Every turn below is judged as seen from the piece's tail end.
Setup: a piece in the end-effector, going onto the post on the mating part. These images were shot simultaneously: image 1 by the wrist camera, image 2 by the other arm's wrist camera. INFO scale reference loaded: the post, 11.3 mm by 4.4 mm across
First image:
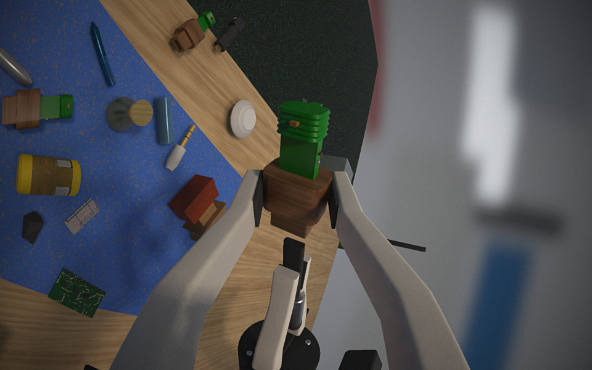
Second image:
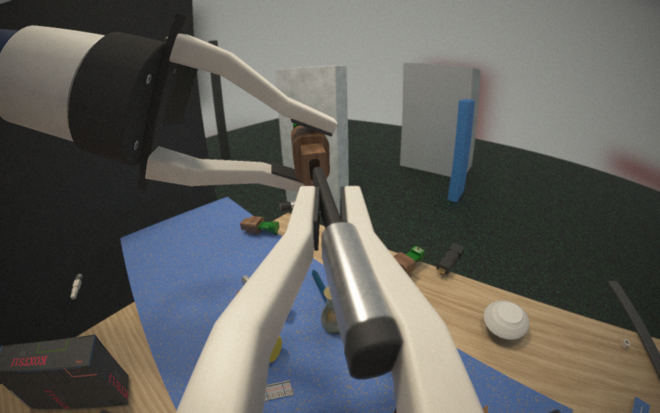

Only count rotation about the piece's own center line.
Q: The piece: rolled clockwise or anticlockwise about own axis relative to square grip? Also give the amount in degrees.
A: Clockwise, 26 degrees
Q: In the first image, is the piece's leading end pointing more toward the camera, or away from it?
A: Away
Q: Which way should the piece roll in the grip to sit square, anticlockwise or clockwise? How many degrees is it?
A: Anticlockwise, 26 degrees
